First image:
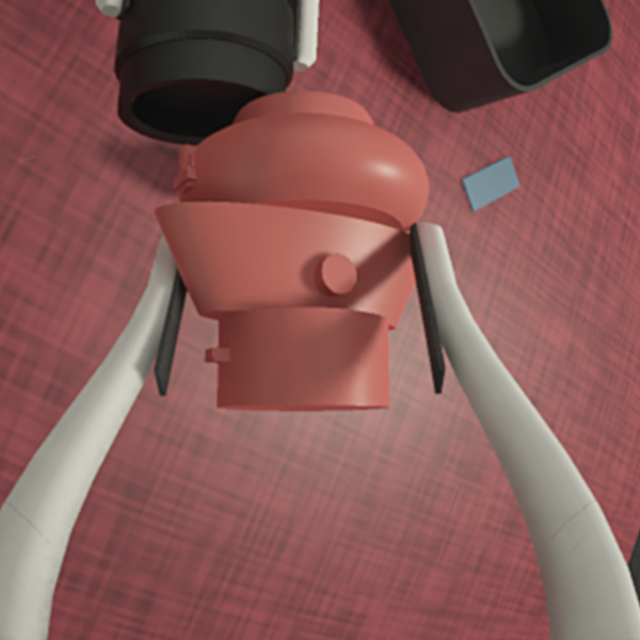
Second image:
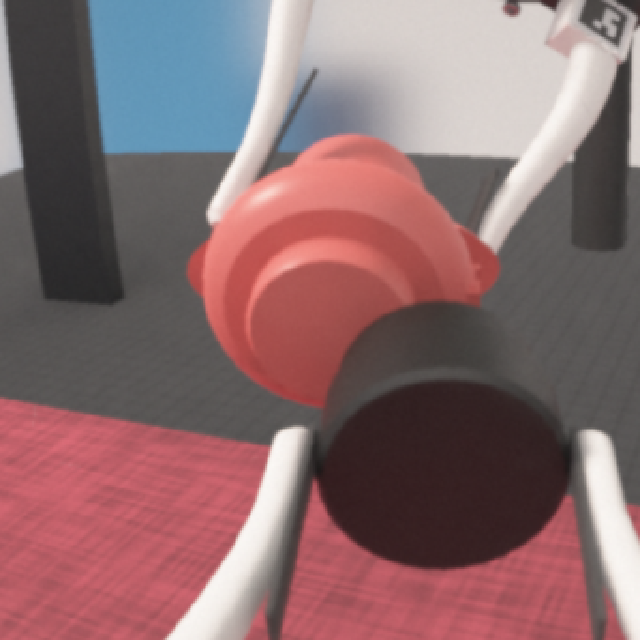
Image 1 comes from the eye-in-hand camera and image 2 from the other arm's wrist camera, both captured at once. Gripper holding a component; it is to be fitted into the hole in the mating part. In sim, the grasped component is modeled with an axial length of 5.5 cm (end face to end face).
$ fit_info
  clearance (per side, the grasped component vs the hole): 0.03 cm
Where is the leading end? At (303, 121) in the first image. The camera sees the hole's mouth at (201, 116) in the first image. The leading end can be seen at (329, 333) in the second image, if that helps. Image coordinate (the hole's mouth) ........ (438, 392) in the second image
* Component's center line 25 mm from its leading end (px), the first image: (303, 243)
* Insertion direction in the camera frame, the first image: [-0.01, -0.97, 0.23]
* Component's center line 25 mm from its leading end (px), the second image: (341, 264)
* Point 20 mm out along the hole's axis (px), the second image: (434, 334)
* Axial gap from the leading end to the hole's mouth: 1.7 mm
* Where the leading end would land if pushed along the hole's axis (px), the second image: (328, 338)
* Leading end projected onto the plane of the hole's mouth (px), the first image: (303, 113)
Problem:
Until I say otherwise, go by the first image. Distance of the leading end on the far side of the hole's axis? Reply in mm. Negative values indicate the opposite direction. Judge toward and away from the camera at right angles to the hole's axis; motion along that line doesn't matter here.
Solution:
-2.1
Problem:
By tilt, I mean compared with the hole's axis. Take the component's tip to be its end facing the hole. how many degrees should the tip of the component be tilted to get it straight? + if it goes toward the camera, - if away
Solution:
+2°
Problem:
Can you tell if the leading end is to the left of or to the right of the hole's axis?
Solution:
Right
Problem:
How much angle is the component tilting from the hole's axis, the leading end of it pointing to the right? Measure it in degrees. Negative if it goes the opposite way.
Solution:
0
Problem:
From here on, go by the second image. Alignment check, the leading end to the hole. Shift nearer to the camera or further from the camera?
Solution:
Further
